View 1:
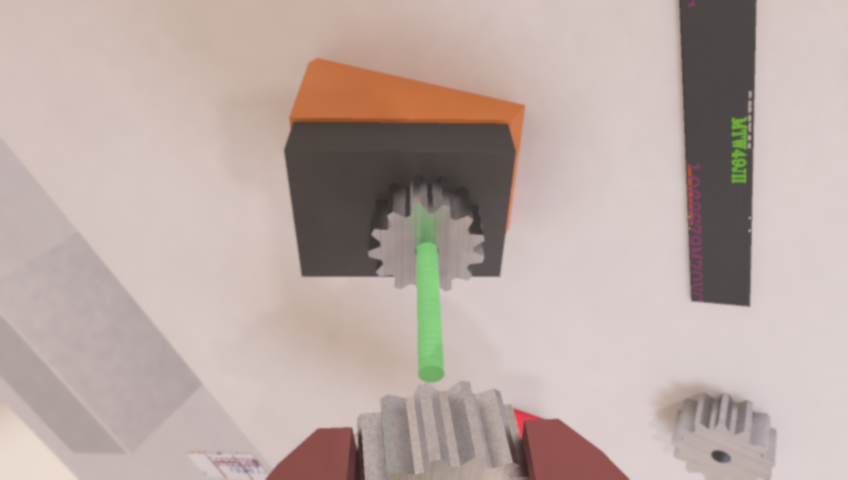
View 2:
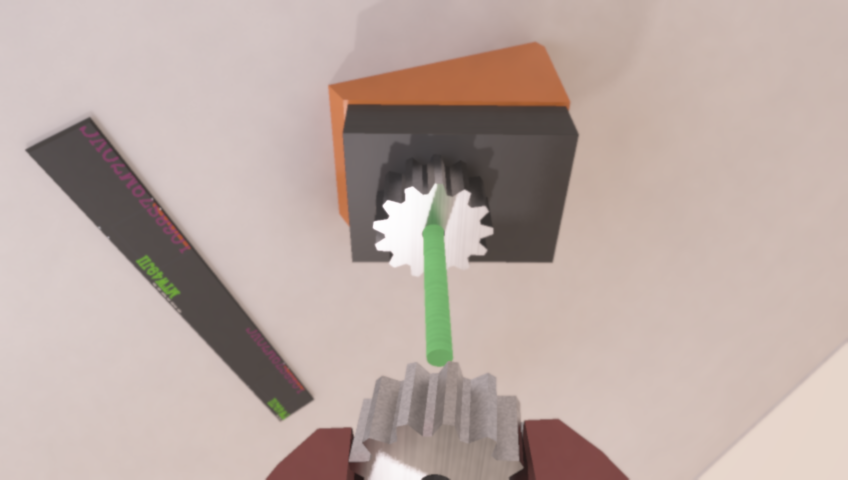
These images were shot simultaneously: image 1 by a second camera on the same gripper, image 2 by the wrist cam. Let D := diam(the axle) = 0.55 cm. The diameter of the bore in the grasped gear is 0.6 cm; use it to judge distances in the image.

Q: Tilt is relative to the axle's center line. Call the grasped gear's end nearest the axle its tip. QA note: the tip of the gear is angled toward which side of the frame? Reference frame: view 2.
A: Right
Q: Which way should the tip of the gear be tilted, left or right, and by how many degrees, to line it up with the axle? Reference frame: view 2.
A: Left, 6 degrees
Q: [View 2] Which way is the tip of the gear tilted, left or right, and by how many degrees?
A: Right, 6 degrees
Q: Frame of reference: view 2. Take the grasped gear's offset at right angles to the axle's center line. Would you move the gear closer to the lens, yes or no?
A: Yes
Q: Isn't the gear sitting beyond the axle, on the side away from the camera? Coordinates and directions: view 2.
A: Yes
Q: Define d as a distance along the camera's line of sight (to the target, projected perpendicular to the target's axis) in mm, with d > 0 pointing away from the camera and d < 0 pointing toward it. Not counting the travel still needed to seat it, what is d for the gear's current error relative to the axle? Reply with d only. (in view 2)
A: 1.5
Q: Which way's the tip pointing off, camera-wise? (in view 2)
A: Away from the camera.
